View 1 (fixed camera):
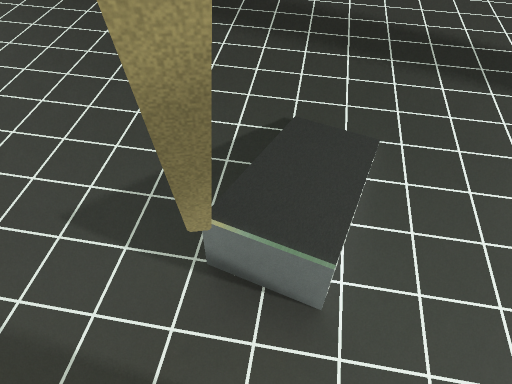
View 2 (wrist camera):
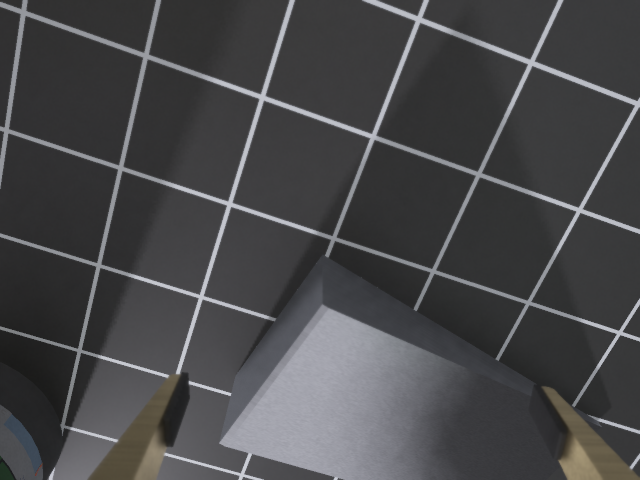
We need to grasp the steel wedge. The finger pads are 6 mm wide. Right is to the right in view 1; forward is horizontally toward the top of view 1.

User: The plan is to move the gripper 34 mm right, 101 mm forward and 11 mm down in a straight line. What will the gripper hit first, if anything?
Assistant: Nothing
